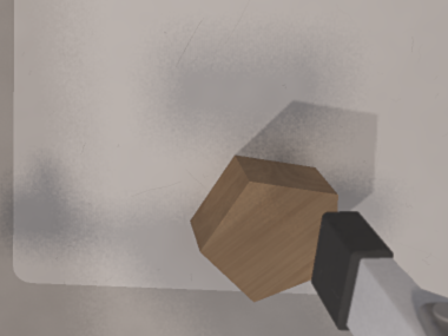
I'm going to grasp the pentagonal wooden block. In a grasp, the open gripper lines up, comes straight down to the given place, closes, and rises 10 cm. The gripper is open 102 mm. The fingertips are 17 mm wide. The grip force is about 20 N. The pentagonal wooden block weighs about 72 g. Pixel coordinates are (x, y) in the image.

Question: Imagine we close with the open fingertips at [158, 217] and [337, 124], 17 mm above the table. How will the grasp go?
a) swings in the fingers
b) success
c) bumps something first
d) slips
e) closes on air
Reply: d
